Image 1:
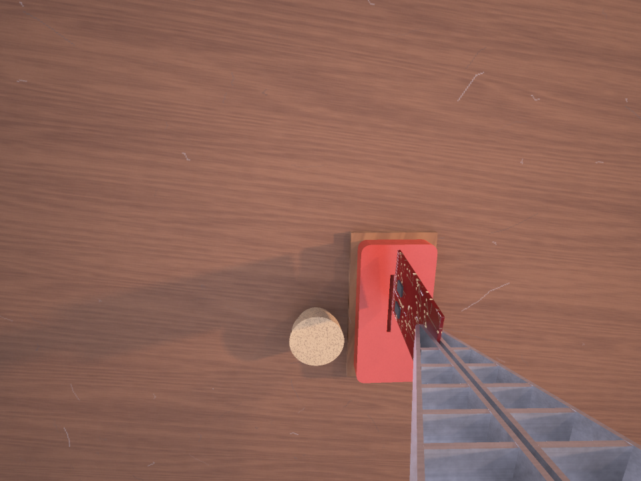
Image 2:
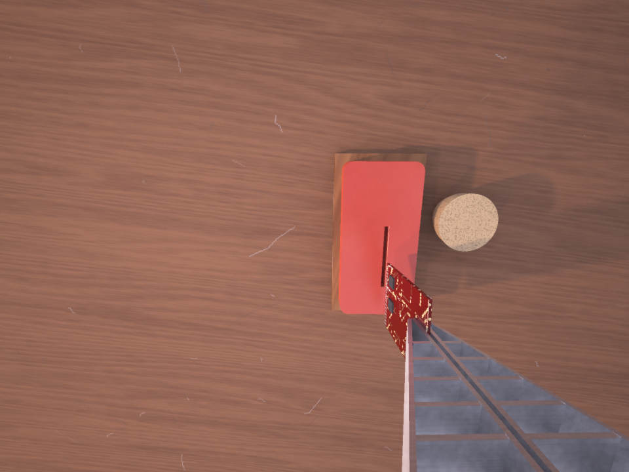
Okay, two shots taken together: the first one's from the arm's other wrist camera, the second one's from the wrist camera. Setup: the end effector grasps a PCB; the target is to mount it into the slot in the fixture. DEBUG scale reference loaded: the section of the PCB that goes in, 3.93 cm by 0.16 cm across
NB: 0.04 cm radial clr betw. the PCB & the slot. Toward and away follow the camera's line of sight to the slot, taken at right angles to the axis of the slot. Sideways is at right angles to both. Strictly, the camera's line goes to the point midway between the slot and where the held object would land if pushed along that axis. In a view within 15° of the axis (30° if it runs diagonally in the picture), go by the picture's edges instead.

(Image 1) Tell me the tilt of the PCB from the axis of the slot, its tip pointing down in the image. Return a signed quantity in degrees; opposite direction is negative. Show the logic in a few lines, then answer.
Tip at (395, 279)
30 mm back along its center line: (410, 308)
If it were straight, that would be at (412, 302)
The difference has a component of 6.6 px down in the image
At about 1.81 px/mm, that's 6.6 / 1.81 = 3.6 mm
Its back end leans asin(3.6 / 30) = 7° that way, so its tip points up in the image
So: -7
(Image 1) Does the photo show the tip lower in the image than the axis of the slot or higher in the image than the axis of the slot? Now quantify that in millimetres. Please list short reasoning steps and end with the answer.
Tip at (395, 279), slot at (390, 304)
Gap along the axis ≈ 9.2 mm
Pushed straight in, it lands at (391, 274)
Its miss has a component of 30.0 px up in the image
Scale that way ≈ 1.46 px/mm
Offset = 30.0 / 1.46 = 20.5 mm
So: higher, 20.5 mm
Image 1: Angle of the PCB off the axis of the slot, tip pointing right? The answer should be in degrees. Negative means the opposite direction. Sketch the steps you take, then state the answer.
Tip at (395, 279)
30 mm back along its center line: (410, 308)
If it were straight, that would be at (412, 302)
The difference has a component of 1.6 px left
At about 1.95 px/mm, that's 1.6 / 1.95 = 0.8 mm
Its back end leans asin(0.8 / 30) = 2° that way, so its tip points right
So: +2
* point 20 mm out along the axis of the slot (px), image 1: (399, 319)
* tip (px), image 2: (386, 293)
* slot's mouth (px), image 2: (384, 257)
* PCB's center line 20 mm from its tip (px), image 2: (396, 305)
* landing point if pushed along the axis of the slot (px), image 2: (383, 287)
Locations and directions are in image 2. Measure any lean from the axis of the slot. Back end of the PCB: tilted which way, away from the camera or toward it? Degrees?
Toward the camera, 5°
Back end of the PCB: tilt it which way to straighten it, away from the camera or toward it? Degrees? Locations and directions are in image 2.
Away from the camera, 5°
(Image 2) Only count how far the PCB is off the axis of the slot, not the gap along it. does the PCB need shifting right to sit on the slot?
yes
